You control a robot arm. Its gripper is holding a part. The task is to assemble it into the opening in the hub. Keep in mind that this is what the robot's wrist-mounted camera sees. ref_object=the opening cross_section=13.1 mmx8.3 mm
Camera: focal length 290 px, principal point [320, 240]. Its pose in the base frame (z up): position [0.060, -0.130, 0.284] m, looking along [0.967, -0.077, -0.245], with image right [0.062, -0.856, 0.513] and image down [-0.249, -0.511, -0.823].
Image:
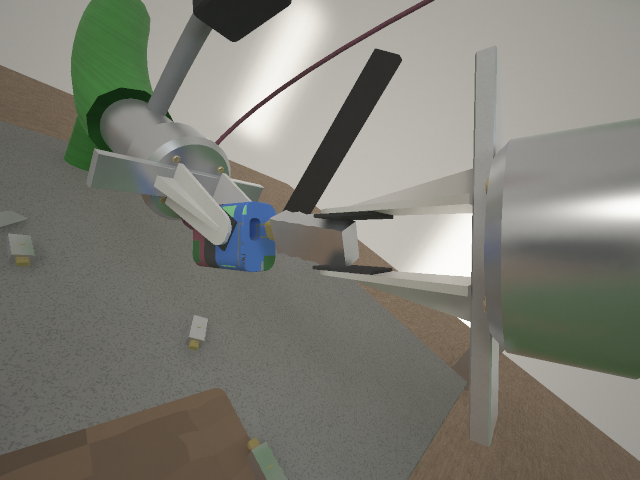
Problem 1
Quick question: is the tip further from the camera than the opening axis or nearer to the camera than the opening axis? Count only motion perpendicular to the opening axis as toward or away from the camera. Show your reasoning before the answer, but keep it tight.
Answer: Tip at [269, 229], opening at [255, 229]
Gap along the axis ≈ 9.3 mm
Pushed straight in, it lands at [257, 229]
Its miss has a component of 2.7 px further from the camera
Scale that way ≈ 1.32 px/mm
Offset = 2.7 / 1.32 = 2.0 mm
Answer: Further
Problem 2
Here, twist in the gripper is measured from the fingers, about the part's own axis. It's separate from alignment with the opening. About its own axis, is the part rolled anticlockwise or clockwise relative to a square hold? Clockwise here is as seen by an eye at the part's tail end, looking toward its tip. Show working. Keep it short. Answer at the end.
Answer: Across its tip, its midline runs from [267, 221] to [271, 236]
Square in the fingers, that would run from [270, 220] to [268, 237]
So it's rolled about 26° anticlockwise
Answer: Anticlockwise
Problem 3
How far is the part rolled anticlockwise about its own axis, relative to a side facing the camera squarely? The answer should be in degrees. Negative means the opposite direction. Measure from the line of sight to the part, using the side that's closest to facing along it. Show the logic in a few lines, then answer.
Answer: Across its tip, its midline runs from [267, 221] to [271, 236]
Square to the camera, that would run from [271, 220] to [267, 237]
So it's rolled about 32° anticlockwise
Answer: 32
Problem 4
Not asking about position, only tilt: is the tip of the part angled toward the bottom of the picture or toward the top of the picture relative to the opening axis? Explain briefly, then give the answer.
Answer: Tip at [269, 229]
50 mm back along its center line: [344, 244]
If it were straight, that would be at [347, 228]
The difference has a component of 15.8 px toward the bottom of the picture
At about 2.19 px/mm, that's 15.8 / 2.19 = 7.2 mm
Its tail end leans asin(7.2 / 50) = 8° that way, so its tip points toward the top of the picture
Answer: Up
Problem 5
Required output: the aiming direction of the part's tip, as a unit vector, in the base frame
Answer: [0.56, 0.71, -0.42]
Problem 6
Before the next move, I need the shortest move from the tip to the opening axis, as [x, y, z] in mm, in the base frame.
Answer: [-1.7, 1.1, -0.3]
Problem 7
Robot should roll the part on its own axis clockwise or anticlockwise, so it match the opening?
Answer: clockwise
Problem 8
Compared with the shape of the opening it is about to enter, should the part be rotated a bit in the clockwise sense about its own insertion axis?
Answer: Yes
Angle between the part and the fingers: 8 degrees
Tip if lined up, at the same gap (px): [266, 229]
